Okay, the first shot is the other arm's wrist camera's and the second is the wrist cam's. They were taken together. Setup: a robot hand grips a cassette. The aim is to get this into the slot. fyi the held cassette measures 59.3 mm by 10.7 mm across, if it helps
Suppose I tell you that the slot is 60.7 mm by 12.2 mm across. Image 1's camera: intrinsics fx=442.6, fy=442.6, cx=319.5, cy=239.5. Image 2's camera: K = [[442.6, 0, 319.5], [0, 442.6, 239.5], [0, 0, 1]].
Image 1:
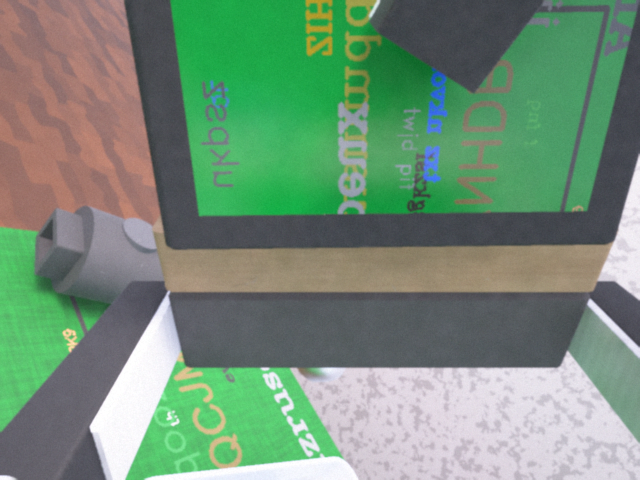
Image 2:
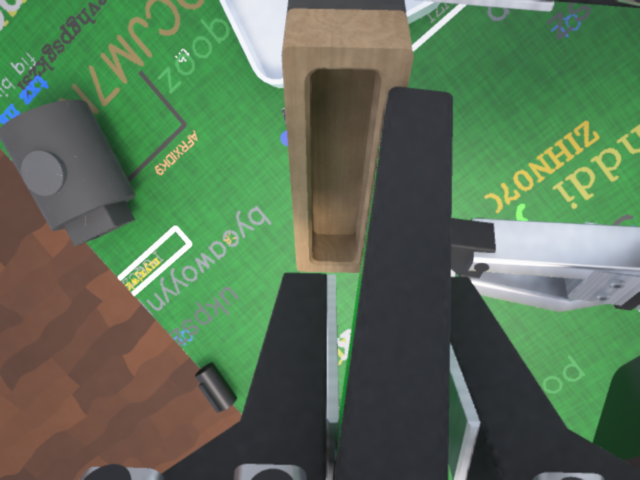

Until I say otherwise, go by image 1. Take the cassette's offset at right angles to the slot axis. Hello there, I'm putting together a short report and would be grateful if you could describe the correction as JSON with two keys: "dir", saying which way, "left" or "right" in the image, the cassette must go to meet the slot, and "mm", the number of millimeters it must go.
{"dir": "left", "mm": 1.4}

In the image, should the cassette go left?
Yes

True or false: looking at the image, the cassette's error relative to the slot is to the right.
True

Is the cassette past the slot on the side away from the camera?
No

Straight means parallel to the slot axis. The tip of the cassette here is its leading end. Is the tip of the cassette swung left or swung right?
It's swung right.

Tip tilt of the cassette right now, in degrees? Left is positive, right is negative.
-2°

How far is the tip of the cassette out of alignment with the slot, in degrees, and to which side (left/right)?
2 degrees, right

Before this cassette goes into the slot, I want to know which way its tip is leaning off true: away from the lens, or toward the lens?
Toward the lens
